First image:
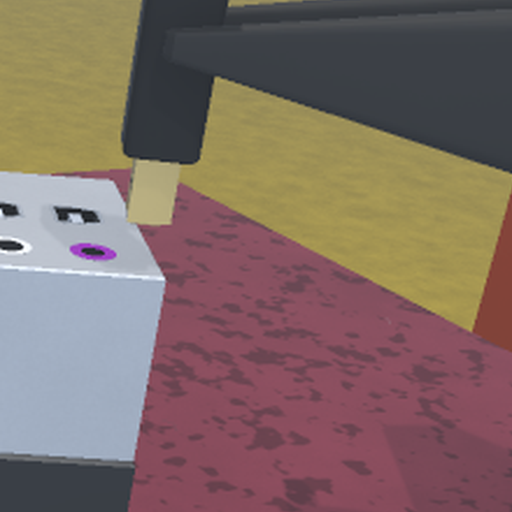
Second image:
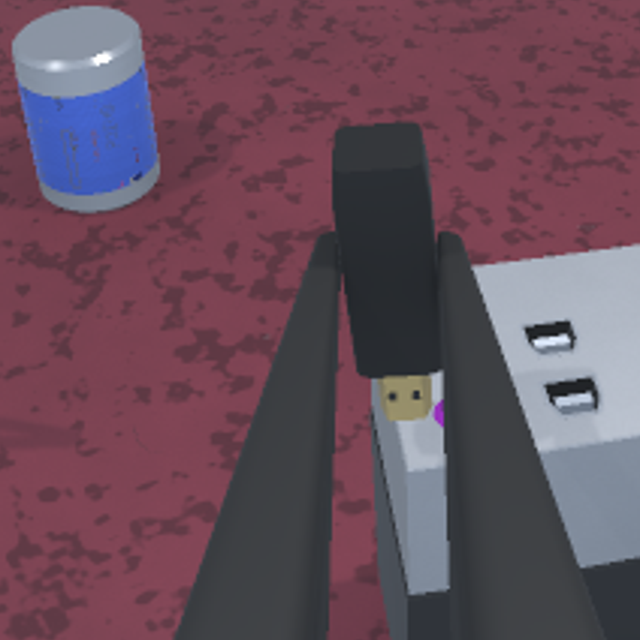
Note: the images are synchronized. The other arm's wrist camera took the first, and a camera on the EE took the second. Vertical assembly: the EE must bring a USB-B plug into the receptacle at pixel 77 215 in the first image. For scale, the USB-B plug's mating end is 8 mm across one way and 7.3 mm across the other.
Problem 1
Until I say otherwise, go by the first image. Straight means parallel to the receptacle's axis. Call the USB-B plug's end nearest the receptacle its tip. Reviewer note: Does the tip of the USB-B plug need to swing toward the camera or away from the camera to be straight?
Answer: The tip needs to swing 4° toward the camera.
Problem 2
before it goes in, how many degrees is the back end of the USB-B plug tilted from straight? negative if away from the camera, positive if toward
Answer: +4°
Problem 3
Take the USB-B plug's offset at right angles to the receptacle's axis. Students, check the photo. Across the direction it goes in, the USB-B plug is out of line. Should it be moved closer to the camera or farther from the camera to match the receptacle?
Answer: Farther
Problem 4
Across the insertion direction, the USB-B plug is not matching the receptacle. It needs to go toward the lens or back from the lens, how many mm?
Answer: Back from the lens, 27.6 mm.
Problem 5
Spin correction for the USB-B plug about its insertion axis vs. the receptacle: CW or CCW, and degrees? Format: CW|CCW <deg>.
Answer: CCW 8
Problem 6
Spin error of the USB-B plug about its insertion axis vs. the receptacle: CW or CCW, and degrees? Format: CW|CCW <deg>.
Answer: CW 8
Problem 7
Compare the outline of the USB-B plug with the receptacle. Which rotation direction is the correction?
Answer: Counterclockwise
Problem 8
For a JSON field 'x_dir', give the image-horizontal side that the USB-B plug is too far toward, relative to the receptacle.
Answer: right
